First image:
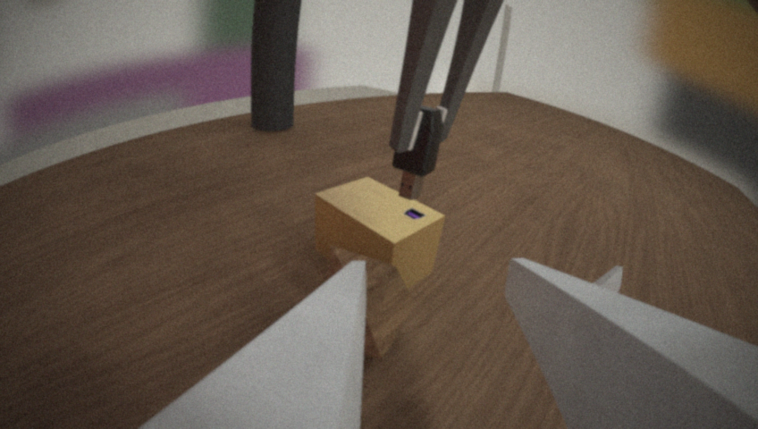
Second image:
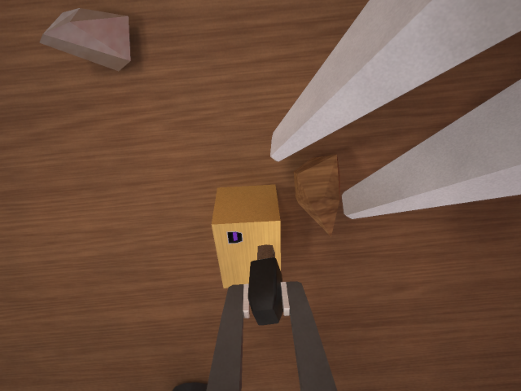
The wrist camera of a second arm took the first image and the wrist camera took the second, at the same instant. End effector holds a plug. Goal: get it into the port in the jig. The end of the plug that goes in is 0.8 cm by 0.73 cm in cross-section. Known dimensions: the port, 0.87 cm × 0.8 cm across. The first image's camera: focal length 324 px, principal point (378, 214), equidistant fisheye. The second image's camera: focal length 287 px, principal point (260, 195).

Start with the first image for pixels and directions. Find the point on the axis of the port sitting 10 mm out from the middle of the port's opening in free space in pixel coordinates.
(416, 196)

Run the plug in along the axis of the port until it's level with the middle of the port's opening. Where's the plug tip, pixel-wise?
(402, 233)

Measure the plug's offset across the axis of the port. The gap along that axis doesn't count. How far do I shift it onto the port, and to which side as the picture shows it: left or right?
3.9 mm to the right

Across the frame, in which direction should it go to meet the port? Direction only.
right

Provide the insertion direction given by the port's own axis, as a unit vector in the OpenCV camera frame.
[-0.09, 0.86, 0.50]

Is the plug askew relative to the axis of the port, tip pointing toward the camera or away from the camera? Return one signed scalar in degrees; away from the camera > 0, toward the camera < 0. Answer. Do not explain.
-3

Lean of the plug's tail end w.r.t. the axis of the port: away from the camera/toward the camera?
away

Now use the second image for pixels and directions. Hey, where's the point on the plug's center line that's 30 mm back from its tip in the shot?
(266, 301)

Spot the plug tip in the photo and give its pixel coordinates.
(266, 249)

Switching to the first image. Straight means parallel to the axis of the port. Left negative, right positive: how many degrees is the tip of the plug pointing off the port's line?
-2°

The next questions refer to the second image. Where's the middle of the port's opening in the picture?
(235, 237)

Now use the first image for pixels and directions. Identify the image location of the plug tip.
(408, 196)

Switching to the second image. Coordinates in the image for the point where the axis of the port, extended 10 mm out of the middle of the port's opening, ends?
(234, 250)

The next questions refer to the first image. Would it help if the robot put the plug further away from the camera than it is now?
Yes

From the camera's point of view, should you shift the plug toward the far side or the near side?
The far side

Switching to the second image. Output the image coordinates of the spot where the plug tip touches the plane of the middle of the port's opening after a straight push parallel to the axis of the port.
(265, 225)

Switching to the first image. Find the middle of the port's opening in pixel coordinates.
(413, 214)

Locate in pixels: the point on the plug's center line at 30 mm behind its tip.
(421, 125)
